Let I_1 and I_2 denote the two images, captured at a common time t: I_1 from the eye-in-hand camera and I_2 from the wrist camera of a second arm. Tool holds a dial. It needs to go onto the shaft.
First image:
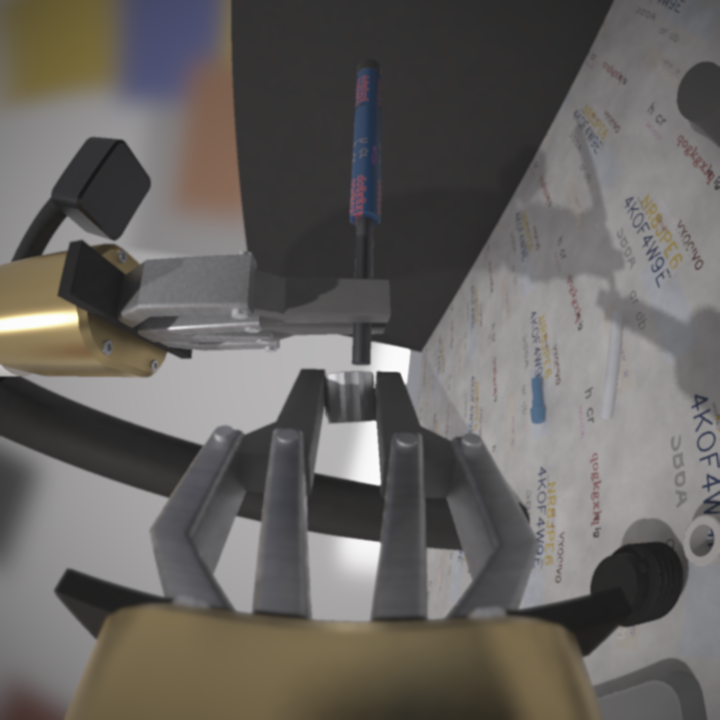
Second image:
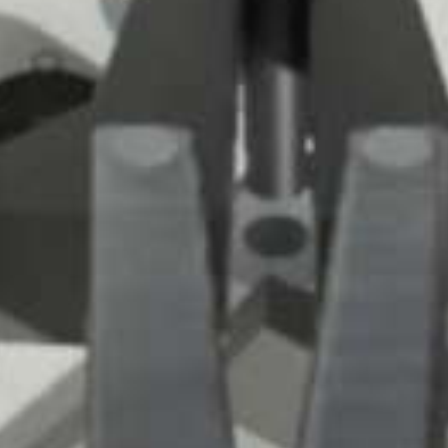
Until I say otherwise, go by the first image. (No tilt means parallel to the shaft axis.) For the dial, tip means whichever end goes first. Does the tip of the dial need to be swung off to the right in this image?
Yes.

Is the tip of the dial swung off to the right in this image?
No.

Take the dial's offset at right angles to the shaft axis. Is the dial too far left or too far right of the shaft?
left

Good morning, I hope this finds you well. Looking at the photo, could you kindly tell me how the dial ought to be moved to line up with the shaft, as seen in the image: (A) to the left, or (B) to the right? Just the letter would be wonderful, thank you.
B
